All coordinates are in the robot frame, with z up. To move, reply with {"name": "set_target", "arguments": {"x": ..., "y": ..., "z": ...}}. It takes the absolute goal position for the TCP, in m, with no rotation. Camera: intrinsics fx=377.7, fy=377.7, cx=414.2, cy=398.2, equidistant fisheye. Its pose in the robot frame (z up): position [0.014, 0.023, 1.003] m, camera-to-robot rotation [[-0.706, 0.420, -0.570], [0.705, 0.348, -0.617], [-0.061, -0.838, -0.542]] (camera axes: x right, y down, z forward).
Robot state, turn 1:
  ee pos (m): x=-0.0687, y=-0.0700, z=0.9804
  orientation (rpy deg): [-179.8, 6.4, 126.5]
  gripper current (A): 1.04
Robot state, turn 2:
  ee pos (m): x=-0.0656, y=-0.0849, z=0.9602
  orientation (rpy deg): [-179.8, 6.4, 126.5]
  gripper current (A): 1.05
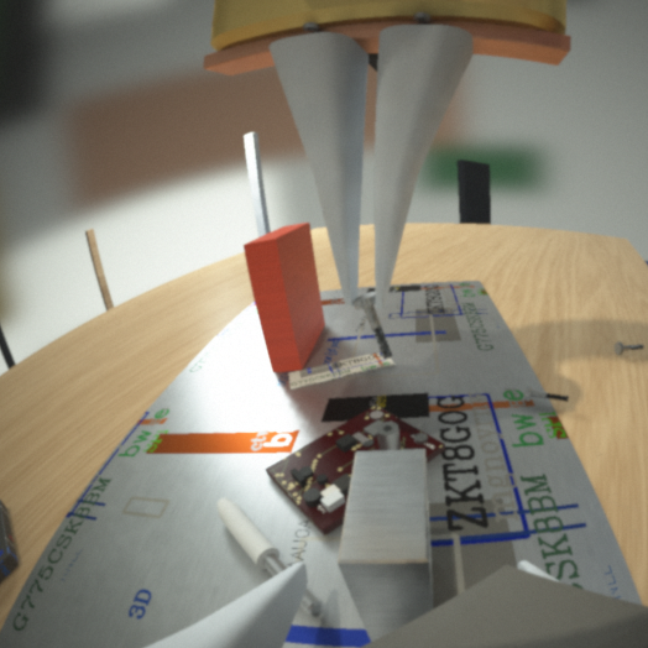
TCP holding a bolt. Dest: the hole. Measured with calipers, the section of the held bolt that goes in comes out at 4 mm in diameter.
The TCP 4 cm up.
{"name": "set_target", "arguments": {"x": -0.0656, "y": -0.0849, "z": 1.0002}}
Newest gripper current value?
1.05 A
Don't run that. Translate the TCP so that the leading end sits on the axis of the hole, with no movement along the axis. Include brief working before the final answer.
Now at x=-0.0656, y=-0.0849, z=0.9602
Move by x=0.0016, y=-0.0040, z=0.0000
x: -0.0656 + 0.0016 = -0.0640
y: -0.0849 - 0.0040 = -0.0889
z: 0.9602 + 0.0000 = 0.9602
=> {"name": "set_target", "arguments": {"x": -0.0640, "y": -0.0889, "z": 0.9602}}
